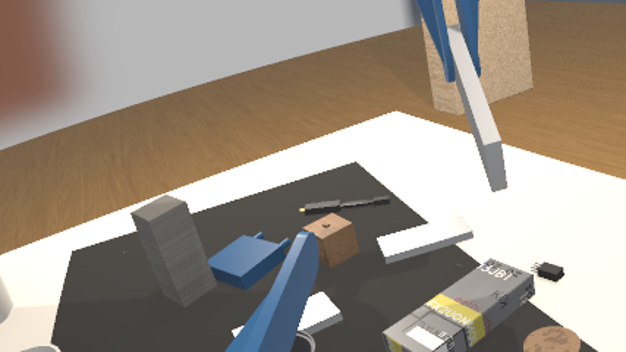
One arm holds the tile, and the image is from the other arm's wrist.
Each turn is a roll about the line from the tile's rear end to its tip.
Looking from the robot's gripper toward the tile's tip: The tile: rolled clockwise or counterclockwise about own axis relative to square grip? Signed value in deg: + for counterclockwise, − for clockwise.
-7

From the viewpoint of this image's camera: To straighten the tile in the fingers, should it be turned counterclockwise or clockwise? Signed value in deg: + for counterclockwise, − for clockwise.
-7

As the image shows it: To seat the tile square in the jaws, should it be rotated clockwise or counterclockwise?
clockwise
